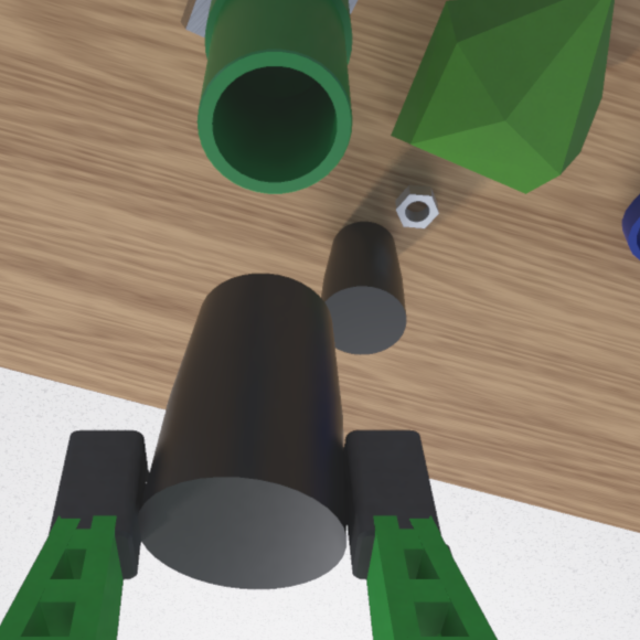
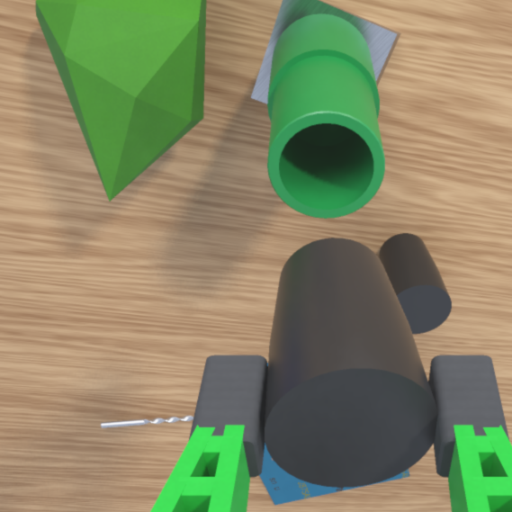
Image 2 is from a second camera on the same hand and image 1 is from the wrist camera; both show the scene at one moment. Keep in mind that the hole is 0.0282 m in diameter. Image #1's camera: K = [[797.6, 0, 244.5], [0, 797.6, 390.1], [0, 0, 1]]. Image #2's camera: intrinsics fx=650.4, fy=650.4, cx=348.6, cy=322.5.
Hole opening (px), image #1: (274, 127)
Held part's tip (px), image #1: (265, 324)
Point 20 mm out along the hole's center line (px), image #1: (272, 174)
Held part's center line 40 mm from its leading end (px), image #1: (243, 517)
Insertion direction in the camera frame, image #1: [0.05, -0.72, 0.69]
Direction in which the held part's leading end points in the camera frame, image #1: [0.10, -0.75, 0.66]
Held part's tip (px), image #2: (332, 283)
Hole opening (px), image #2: (326, 168)
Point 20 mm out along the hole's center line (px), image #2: (328, 203)
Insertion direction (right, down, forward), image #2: [-0.05, -0.66, 0.75]
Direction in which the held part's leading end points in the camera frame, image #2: [-0.10, -0.62, 0.77]
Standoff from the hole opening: 61.8 mm
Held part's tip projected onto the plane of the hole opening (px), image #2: (326, 153)
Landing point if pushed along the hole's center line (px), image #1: (273, 146)
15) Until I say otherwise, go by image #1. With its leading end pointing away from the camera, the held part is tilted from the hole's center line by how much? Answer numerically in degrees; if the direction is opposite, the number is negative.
-2
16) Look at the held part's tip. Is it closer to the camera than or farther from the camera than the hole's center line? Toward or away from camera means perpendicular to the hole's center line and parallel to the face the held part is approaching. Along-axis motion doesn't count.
Farther
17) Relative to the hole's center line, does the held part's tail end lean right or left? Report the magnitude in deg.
Left, 3 degrees
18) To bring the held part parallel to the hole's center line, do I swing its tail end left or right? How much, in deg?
Right, 3 degrees
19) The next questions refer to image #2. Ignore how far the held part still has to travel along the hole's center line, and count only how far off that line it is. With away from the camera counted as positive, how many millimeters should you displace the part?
4.8 mm
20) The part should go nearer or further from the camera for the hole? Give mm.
Further, 4.8 mm.
